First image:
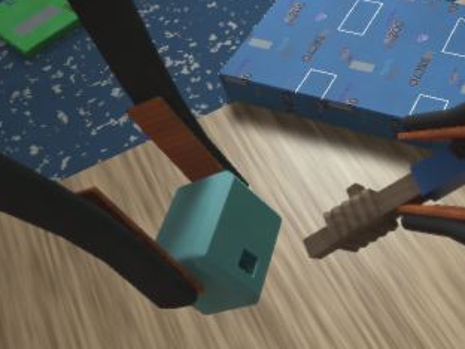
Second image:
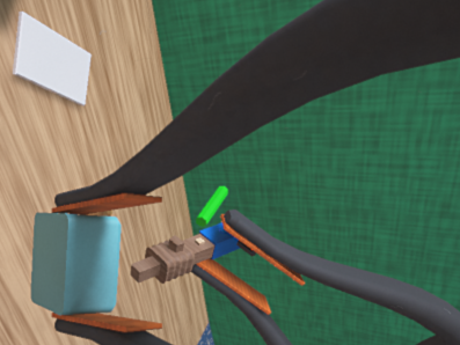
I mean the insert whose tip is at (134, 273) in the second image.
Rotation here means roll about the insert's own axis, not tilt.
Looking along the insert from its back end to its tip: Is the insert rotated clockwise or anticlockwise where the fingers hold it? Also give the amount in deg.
clockwise, 13.0 deg
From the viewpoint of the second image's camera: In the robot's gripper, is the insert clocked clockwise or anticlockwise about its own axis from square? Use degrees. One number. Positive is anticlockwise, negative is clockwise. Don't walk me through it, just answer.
13.0
